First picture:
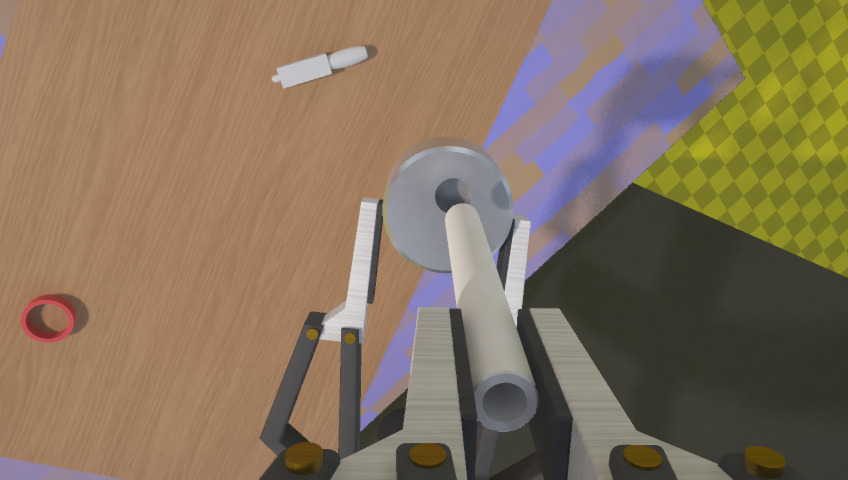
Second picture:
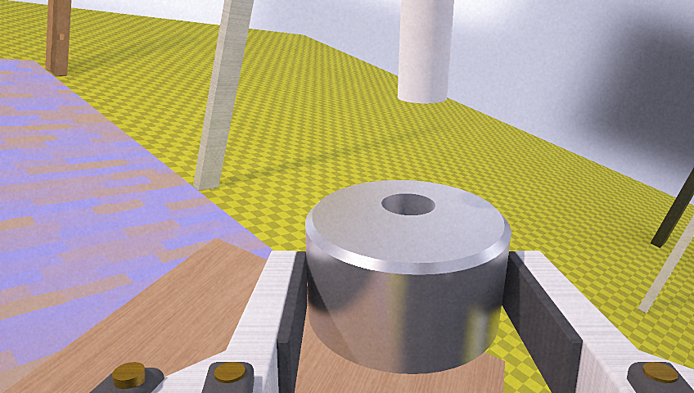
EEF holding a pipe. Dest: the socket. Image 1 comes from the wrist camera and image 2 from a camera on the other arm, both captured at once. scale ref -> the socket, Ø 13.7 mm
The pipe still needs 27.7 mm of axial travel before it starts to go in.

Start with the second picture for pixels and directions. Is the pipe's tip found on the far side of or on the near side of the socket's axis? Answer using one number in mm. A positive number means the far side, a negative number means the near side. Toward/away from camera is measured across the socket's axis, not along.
-1

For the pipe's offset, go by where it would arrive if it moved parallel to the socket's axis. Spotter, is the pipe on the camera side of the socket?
Yes
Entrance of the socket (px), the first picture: (453, 196)
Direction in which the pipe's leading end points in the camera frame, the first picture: [-0.01, -0.29, 0.96]
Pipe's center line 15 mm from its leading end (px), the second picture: (425, 30)

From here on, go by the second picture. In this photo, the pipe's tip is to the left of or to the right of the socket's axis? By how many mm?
Right, 2 mm

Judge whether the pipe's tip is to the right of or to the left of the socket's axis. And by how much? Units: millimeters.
Right, 2 mm
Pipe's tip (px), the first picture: (462, 220)
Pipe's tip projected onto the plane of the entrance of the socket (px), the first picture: (457, 200)
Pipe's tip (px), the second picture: (422, 97)
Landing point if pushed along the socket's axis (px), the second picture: (416, 206)
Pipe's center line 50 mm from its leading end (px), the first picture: (473, 270)
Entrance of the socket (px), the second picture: (408, 203)
